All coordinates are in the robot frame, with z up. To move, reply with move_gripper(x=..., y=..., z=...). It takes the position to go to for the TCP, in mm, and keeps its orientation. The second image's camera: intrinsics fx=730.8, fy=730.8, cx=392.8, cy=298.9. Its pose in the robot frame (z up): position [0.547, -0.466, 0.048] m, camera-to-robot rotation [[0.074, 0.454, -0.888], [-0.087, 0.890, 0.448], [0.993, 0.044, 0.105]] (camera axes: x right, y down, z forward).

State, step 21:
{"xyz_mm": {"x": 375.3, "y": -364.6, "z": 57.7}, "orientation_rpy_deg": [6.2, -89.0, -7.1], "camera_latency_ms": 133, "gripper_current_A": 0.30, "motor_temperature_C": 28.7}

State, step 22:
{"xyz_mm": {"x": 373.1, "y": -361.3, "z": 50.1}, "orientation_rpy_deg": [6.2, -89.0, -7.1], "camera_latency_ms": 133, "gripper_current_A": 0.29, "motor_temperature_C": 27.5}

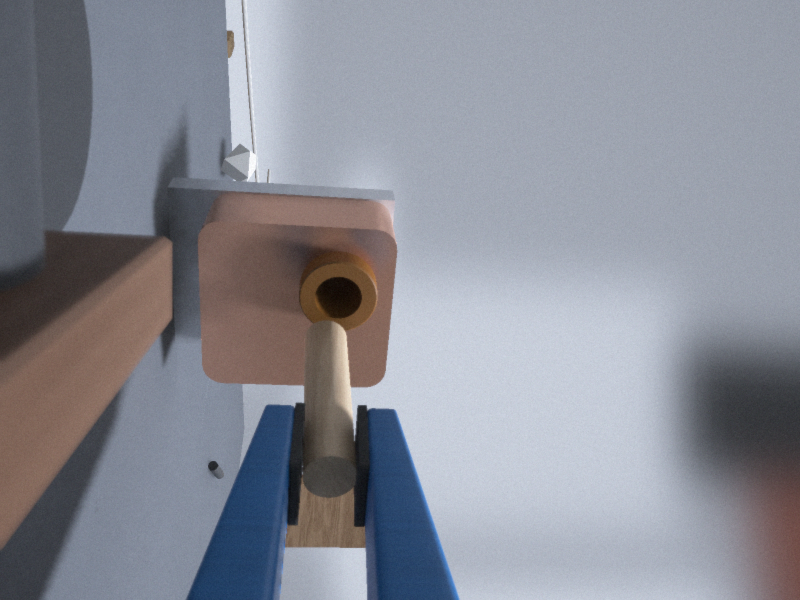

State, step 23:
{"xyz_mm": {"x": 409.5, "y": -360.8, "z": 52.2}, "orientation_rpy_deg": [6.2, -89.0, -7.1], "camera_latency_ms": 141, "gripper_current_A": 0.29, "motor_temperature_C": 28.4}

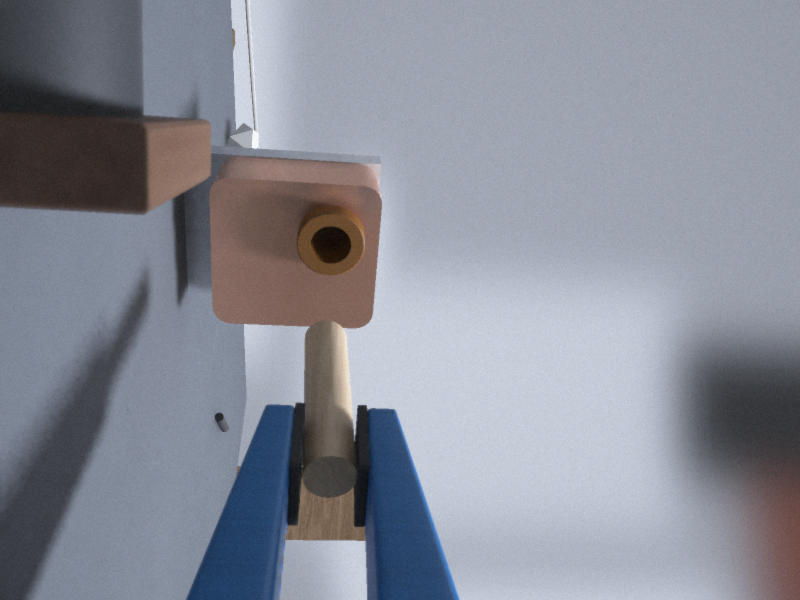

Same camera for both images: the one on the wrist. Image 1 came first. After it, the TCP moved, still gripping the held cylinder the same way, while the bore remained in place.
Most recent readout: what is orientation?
[6.2, -89.0, -7.1]

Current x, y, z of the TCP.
{"x": 409.5, "y": -360.8, "z": 52.2}

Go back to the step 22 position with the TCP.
move_gripper(x=373.1, y=-361.3, z=50.1)

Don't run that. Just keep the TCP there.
move_gripper(x=409.5, y=-360.8, z=52.2)
